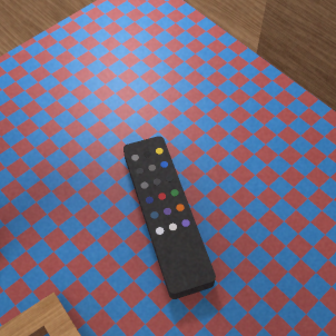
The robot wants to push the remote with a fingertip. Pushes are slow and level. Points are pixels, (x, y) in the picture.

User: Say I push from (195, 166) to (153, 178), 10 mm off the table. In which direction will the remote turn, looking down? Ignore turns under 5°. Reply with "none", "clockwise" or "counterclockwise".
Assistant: counterclockwise
